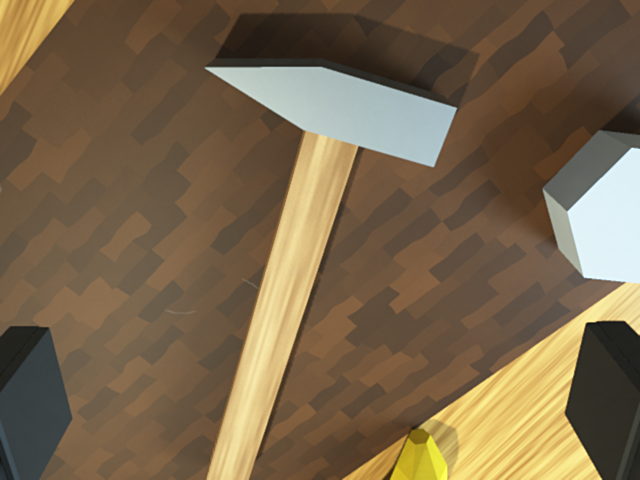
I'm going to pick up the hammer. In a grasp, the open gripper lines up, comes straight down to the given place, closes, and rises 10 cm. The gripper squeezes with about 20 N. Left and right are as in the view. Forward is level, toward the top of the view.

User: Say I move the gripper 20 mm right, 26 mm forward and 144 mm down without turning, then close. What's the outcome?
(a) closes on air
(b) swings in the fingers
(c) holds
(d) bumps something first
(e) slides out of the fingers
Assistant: d

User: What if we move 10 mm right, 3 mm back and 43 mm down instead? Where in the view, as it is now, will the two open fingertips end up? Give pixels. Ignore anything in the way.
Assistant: [175, 273] and [540, 270]

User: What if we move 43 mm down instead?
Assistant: [133, 262] and [501, 259]

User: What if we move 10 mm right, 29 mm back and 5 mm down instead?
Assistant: [146, 469] and [582, 464]
